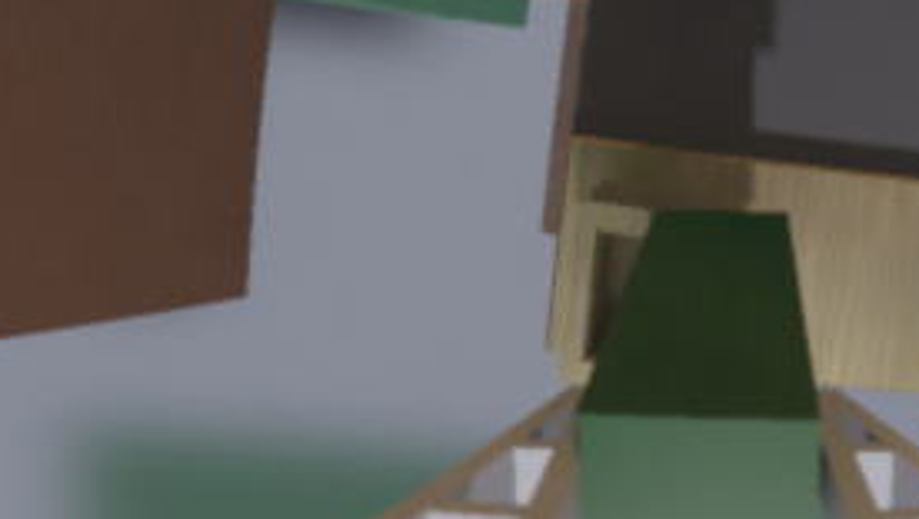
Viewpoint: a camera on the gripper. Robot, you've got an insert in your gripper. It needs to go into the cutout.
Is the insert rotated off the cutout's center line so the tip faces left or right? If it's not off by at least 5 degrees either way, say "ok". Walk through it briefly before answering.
Tip at (720, 273)
50 mm back along its center line: (710, 380)
If it were straight, that would be at (725, 348)
The difference has a component of 15.2 px left
At about 7.74 px/mm, that's 15.2 / 7.74 = 2.0 mm
Its rear end leans asin(2.0 / 50) = 2° that way, so its tip points right
Answer: ok
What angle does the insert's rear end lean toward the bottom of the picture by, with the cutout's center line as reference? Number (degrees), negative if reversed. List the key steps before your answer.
Tip at (720, 273)
50 mm back along its center line: (710, 380)
If it were straight, that would be at (725, 348)
The difference has a component of 33.4 px toward the bottom of the picture
At about 7.33 px/mm, that's 33.4 / 7.33 = 4.6 mm
Its rear end leans asin(4.6 / 50) = 5° that way, so its tip points toward the top of the picture
Answer: 5
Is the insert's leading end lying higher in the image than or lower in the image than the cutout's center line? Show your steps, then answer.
Tip at (720, 273), cutout at (658, 304)
Gap along the axis ≈ 1.6 mm
Pushed straight in, it lands at (720, 271)
Its miss has a component of 33.2 px toward the top of the picture
Scale that way ≈ 5.46 px/mm
Offset = 33.2 / 5.46 = 6.1 mm
Answer: higher
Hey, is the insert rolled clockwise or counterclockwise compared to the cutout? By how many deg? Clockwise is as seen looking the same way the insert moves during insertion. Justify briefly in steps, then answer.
Across its tip, its midline runs from (655, 272) to (786, 274)
Matched to the cutout, that would run from (655, 264) to (785, 281)
So it's rolled about 7° counterclockwise
Answer: counterclockwise, 7 degrees
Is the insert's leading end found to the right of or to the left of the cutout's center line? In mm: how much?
right, 11.1 mm
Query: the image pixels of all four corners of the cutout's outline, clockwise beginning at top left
(601, 232), (731, 249), (714, 374), (586, 357)
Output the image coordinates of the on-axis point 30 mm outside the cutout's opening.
(649, 348)
